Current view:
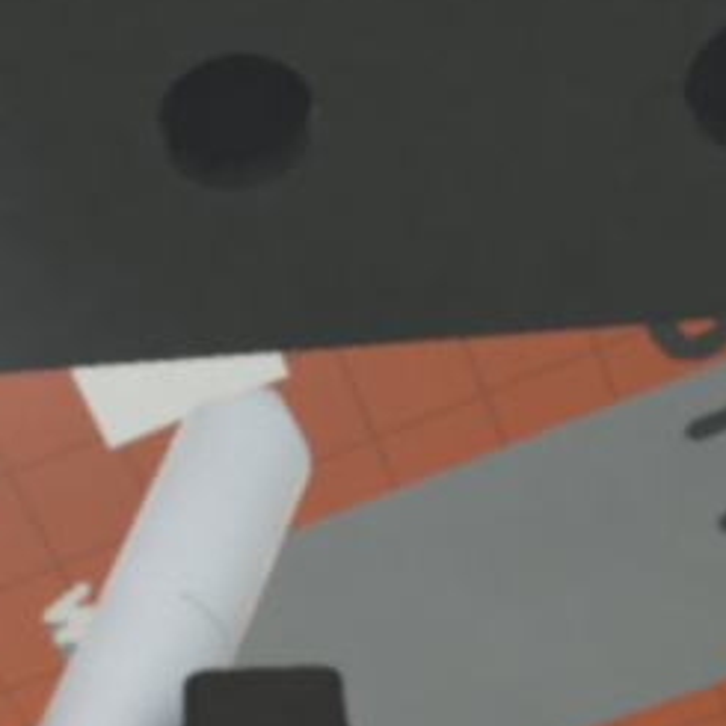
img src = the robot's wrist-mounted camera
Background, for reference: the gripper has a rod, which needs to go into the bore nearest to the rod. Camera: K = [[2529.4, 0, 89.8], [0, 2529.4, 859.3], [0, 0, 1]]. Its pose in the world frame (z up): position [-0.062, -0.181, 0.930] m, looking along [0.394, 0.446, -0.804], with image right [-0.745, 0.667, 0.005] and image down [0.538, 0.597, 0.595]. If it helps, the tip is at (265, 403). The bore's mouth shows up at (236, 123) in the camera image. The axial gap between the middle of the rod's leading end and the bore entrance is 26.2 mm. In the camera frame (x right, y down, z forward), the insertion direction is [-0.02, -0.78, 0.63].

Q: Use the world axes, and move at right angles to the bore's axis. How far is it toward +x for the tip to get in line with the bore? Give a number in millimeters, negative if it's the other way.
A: -0.6

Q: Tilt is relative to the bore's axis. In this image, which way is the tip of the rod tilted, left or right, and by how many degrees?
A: Right, 18.9 degrees

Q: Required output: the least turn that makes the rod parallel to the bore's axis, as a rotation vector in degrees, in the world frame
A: [-14, -13, 5]

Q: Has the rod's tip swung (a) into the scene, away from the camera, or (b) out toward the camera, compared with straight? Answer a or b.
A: a

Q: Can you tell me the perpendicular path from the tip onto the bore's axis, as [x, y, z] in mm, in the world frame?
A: [-0.6, -0.8, 0.2]

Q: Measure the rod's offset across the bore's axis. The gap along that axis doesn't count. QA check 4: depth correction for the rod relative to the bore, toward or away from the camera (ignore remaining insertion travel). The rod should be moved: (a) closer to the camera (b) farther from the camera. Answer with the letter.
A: a

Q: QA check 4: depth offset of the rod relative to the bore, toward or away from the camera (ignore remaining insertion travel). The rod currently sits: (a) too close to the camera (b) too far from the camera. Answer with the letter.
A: b
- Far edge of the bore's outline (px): (243, 189)
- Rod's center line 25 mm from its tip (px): (139, 690)
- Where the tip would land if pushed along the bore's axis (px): (237, 136)
